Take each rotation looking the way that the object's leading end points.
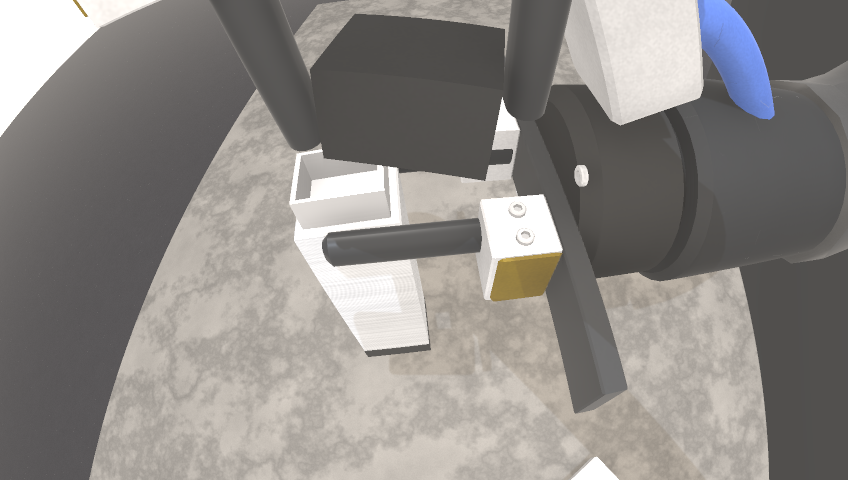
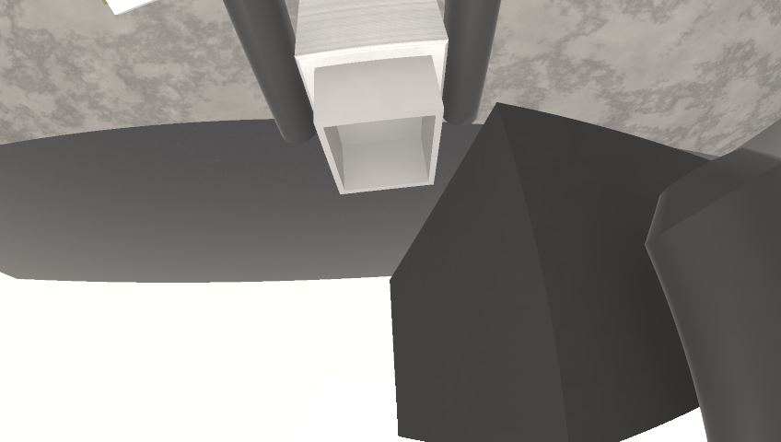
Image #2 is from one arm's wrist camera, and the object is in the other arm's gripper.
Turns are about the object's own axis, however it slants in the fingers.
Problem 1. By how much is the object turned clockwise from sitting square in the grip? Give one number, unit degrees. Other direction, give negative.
15
